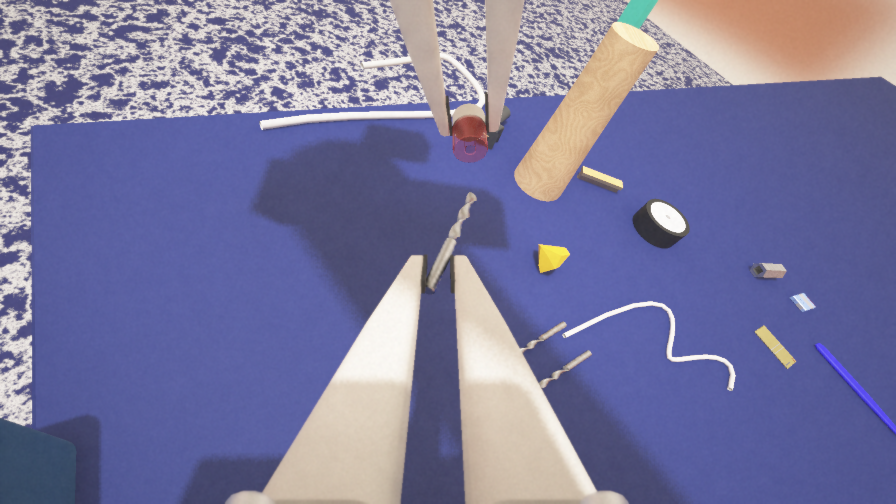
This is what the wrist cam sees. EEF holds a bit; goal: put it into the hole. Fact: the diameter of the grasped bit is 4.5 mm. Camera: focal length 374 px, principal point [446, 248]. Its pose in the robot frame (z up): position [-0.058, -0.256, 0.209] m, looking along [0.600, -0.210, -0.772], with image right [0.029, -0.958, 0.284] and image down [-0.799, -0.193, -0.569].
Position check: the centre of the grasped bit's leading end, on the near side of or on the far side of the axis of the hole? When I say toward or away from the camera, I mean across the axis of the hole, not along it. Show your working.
Leading end at [472, 196], hole at [470, 150]
Gap along the axis ≈ 26.5 mm
Pushed straight in, it lands at [470, 152]
Its miss has a component of 2.4 px to the far side
Scale that way ≈ 1.72 px/mm
Offset = 2.4 / 1.72 = 1.4 mm
Final answer: far side

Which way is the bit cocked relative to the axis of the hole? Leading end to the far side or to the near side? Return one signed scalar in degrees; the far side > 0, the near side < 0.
13

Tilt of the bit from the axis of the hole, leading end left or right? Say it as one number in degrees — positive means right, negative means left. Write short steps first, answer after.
Leading end at [472, 196]
50 mm back along its center line: [431, 283]
If it were straight, that would be at [478, 306]
The difference has a component of 44.9 px left
At about 3.02 px/mm, that's 44.9 / 3.02 = 14.9 mm
Its tail end leans asin(14.9 / 50) = 17° that way, so its leading end points right
Final answer: 17

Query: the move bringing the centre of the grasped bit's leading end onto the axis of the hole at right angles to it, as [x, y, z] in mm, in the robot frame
[-0.1, 0.6, 1.3]

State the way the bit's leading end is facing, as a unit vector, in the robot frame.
[0.95, -0.32, -0.06]

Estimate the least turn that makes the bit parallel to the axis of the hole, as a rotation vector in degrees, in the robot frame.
[0, -5, 21]
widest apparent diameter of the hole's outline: 11 px
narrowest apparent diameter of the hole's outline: 8 px
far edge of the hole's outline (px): [470, 154]
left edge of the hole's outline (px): [464, 150]
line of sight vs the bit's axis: 38 deg
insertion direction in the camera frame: [0.00, -0.82, 0.57]
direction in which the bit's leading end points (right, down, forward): [0.32, -0.66, 0.68]
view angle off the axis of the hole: 41 deg
